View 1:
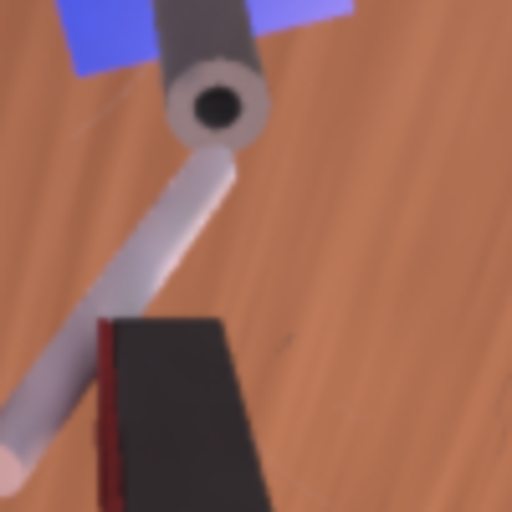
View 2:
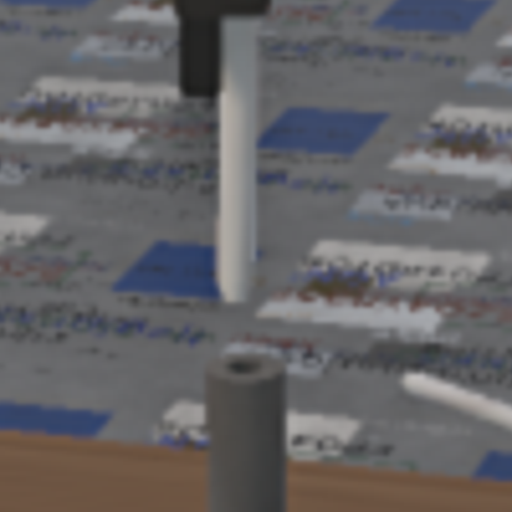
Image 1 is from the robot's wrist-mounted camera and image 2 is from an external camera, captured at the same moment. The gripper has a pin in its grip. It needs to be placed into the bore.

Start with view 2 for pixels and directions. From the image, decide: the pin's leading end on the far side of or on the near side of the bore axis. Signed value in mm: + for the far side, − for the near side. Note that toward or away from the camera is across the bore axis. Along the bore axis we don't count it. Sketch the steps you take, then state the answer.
View 2: tip at [235, 302], bore at [245, 366]
View 1: tip at [220, 157], bore at [217, 107]
Let g be the gap along the axis, d the offset away from view 2's camera, and s the offset to the right in view 2
s ≈ -1.3 mm
In view 2 it looks 8.6 mm out along the axis: 0.94 g + 0.35 d = 8.6
In view 1 it looks -0.7 mm across the axis (right is positive): -0.99 d + 0.12 s = -0.7
Solving: g = 8.9 mm, d = 0.5 mm
=> +0.5
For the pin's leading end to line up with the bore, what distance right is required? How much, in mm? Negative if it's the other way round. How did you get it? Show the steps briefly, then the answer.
Tip at [235, 302], bore at [245, 366]
Gap along the axis ≈ 9.0 mm
Pushed straight in, it lands at [236, 365]
Its miss has a component of 9.4 px left
Scale that way ≈ 7.48 px/mm
Offset = 9.4 / 7.48 = 1.3 mm
=> +1.3
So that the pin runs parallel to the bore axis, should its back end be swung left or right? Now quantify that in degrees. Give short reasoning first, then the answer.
Tip at [235, 302]
30 mm back along its center line: [240, 75]
If it were straight, that would be at [233, 84]
The difference has a component of 7.1 px right
At about 7.62 px/mm, that's 7.1 / 7.62 = 0.9 mm
Its back end leans asin(0.9 / 30) = 2° that way, so its tip points left
=> left, 2 degrees
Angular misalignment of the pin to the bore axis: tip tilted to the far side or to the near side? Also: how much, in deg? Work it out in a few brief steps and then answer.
If it were straight, the pin would be seen about 70° from end-on
It's seen about 92° from end-on
Its back end leans 92 - 70 = 22° to the far side, so its tip points to the near side
=> near side, 22 degrees
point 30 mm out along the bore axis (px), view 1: [243, 247]
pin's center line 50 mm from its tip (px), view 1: [32, 415]
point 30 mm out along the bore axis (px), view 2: [243, 152]
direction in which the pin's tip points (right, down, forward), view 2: [-0.02, 1.00, 0.07]
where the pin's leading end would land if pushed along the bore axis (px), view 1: [213, 119]
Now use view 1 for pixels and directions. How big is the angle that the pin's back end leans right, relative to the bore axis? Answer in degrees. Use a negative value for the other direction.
-21
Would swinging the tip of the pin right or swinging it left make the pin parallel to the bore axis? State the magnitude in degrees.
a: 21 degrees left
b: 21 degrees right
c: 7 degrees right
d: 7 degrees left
a
